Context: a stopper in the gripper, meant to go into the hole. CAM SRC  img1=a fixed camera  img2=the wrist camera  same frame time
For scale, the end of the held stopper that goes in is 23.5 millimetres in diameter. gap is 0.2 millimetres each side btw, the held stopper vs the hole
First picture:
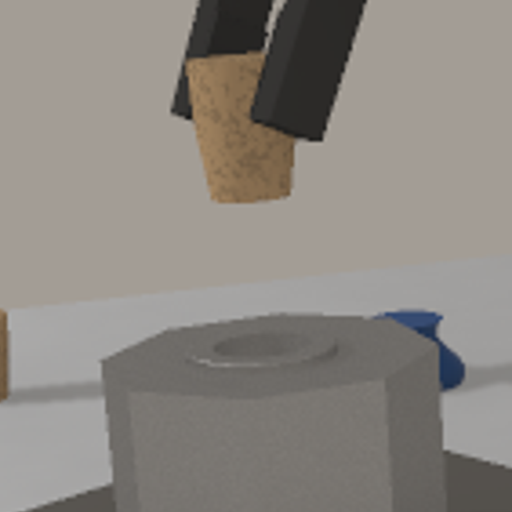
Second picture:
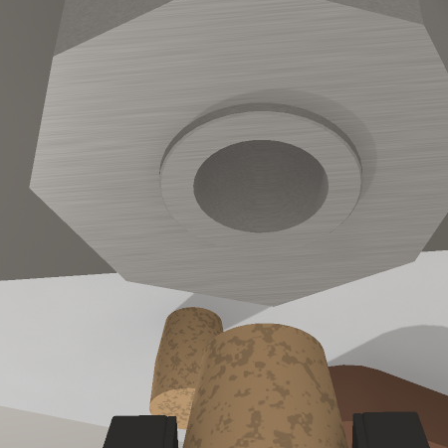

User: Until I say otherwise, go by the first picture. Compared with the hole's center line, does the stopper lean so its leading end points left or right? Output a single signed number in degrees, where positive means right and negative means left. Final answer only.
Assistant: 0
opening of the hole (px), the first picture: (262, 344)
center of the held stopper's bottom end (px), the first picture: (251, 196)
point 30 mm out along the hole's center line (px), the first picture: (252, 220)
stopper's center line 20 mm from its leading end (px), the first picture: (244, 110)
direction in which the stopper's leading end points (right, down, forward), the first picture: [0.07, 0.97, 0.25]
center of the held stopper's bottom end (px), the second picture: (263, 358)
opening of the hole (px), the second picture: (260, 188)
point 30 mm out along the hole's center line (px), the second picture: (263, 328)
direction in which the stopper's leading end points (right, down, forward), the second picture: [0.00, -0.74, 0.67]
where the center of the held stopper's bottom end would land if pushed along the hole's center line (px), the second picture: (260, 188)
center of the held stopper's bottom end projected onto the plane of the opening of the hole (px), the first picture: (262, 344)
